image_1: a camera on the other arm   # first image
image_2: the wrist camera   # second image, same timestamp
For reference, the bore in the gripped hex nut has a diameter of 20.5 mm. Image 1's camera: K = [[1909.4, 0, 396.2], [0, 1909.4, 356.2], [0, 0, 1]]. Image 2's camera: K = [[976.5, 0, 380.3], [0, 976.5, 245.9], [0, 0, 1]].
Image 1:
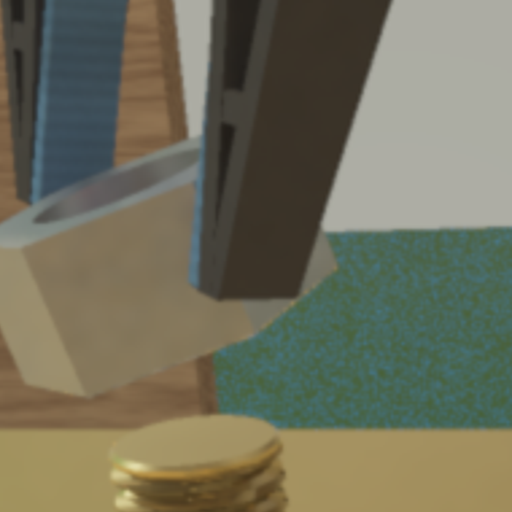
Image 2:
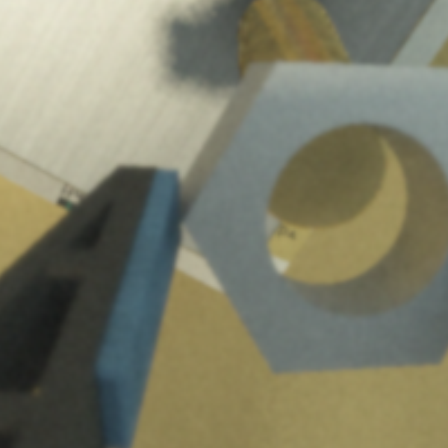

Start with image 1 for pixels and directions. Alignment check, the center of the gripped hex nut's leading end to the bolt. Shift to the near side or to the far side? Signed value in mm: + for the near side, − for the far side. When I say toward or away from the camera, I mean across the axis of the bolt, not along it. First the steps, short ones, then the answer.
Image 1: leading end at (181, 327), bolt at (194, 439)
Image 2: leading end at (325, 200), bolt at (317, 165)
Let g be the gap along the axis, d the offset away from image 1's camera, and s the offset to the right in image 1
s ≈ 0.0 mm
In image 1 it looks 12.4 mm out along the axis: 0.96 g + 0.29 d = 12.4
In image 2 it looks -0.1 mm across the axis (right is positive): 0.75 d - 0.66 s = -0.1
Solving: g = 13.0 mm, d = -0.1 mm
=> -0.1
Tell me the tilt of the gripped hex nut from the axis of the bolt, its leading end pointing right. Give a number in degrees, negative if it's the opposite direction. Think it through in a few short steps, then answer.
Leading end at (181, 327)
10 mm back along its center line: (146, 244)
If it were straight, that would be at (172, 238)
The difference has a component of 25.8 px left
At about 9.27 px/mm, that's 25.8 / 9.27 = 2.8 mm
Its tail end leans asin(2.8 / 10) = 16° that way, so its leading end points right
=> 16
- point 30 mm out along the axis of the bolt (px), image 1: (164, 174)
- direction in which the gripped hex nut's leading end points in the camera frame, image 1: [0.35, 0.90, 0.27]
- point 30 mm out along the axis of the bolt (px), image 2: (341, 260)
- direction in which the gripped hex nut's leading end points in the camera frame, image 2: [-0.28, -0.17, 0.94]
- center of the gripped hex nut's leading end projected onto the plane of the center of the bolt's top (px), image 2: (316, 164)
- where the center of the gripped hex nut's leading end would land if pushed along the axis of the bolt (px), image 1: (194, 439)
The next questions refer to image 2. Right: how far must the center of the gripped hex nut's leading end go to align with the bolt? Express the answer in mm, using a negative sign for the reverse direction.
0.1
